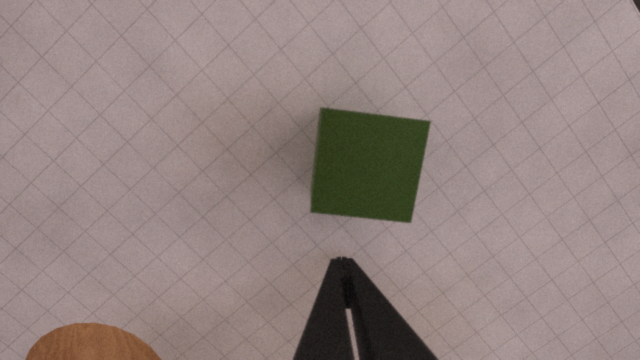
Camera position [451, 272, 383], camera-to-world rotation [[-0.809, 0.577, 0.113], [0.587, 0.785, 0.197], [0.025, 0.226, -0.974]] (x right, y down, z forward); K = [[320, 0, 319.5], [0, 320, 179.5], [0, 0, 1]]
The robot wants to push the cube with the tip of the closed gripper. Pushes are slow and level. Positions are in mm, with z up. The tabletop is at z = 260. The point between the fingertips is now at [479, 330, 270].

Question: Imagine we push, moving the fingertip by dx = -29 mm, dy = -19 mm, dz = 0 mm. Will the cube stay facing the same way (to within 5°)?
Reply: No
